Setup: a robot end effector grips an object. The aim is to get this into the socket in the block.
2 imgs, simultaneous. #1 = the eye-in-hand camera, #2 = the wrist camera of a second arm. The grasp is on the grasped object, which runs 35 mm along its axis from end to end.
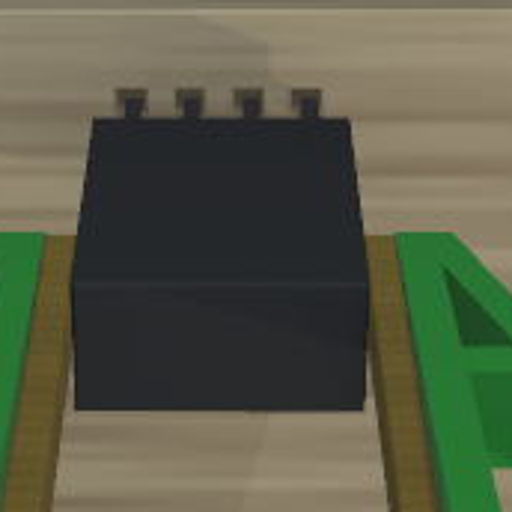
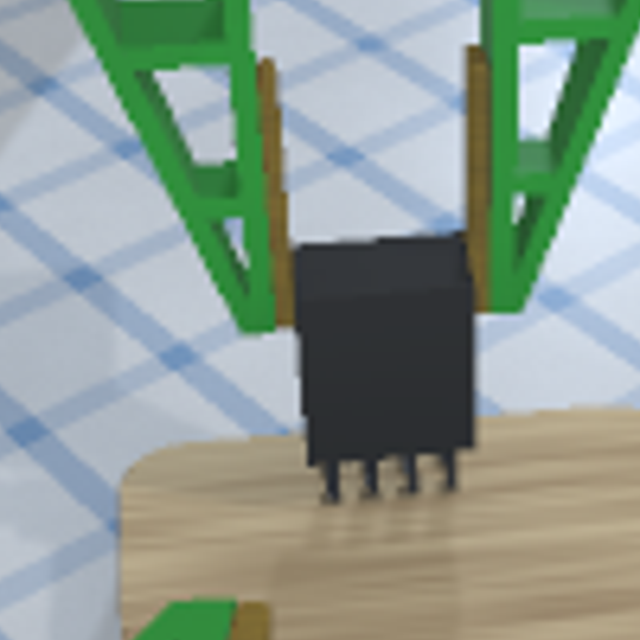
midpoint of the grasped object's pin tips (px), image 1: (221, 131)
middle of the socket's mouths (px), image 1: (218, 129)
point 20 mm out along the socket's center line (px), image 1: (218, 244)
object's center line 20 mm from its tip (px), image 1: (220, 247)
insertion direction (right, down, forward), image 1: [0.00, -0.46, 0.89]
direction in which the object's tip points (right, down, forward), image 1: [0.00, -0.45, 0.89]
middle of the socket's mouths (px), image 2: (388, 479)
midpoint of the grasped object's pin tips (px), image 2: (390, 478)
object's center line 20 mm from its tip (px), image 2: (385, 358)
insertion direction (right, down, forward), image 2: [-0.01, 0.74, 0.67]
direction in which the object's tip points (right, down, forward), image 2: [0.00, 0.74, 0.67]
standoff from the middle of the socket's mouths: 0.2 mm
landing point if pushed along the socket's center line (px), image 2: (390, 479)
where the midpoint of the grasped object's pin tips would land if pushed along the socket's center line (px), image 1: (221, 130)
